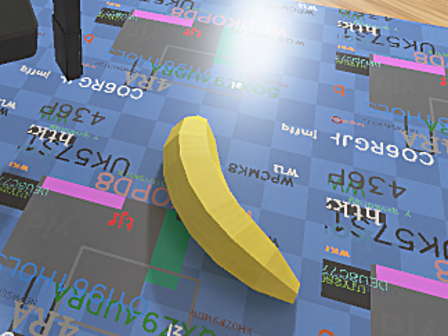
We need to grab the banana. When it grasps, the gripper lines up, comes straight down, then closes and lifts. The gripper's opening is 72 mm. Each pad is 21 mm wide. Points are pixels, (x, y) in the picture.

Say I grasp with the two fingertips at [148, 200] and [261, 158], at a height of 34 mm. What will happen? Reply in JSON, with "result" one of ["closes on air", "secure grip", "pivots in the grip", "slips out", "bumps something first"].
{"result": "closes on air"}
